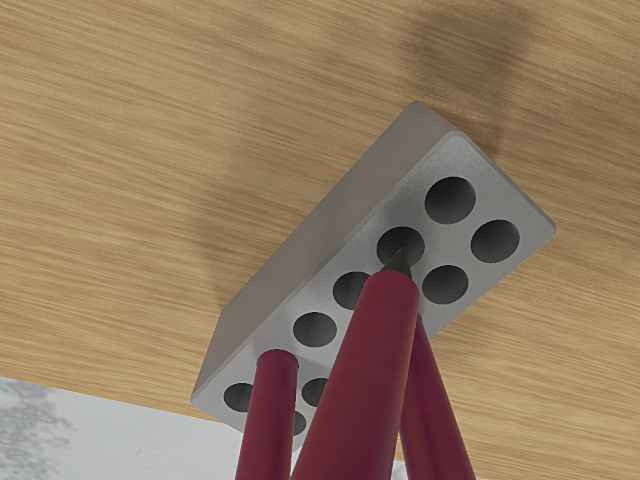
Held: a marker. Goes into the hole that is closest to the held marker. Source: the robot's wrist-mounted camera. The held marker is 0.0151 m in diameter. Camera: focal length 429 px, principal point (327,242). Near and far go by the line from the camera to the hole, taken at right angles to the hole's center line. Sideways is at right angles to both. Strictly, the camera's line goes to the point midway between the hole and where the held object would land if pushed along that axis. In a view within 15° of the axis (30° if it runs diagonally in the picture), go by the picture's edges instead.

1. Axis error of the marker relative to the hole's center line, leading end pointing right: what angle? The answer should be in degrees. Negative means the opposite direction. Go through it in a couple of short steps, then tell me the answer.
Leading end at (403,248)
50 mm back along its center line: (375,351)
If it were straight, that would be at (442,354)
The difference has a component of 62.2 px left
At about 4.62 px/mm, that's 62.2 / 4.62 = 13.5 mm
Its back end leans asin(13.5 / 50) = 16° that way, so its leading end points right
=> 16
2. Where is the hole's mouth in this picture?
(400,248)
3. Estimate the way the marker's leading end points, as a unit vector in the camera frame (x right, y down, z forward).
[0.27, -0.44, 0.86]
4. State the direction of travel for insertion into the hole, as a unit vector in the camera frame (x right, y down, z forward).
[-0.01, -0.44, 0.90]
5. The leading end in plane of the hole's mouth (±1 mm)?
yes
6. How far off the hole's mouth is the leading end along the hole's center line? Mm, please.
0.4 mm
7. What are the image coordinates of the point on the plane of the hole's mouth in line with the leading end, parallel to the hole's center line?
(403,247)
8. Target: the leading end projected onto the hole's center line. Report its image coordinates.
(400,249)
